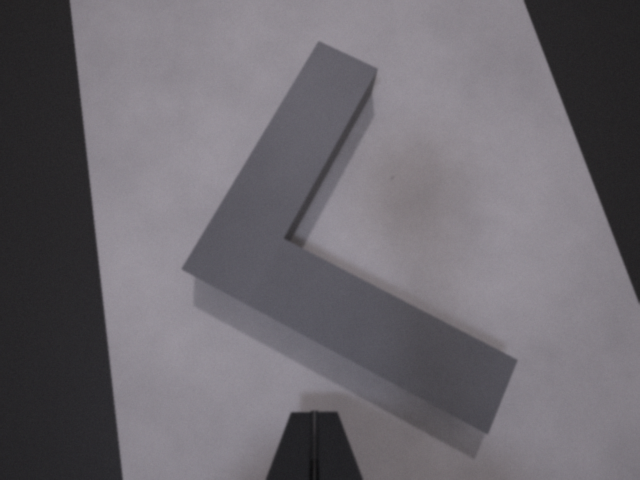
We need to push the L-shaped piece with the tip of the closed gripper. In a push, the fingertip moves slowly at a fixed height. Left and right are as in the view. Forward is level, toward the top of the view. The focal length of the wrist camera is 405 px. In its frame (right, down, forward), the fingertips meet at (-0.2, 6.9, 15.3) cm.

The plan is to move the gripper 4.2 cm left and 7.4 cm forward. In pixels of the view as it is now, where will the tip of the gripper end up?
(213, 232)

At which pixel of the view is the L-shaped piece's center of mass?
(327, 242)

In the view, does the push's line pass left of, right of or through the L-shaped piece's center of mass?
Left of it

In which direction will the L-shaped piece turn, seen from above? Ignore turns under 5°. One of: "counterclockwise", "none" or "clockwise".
clockwise
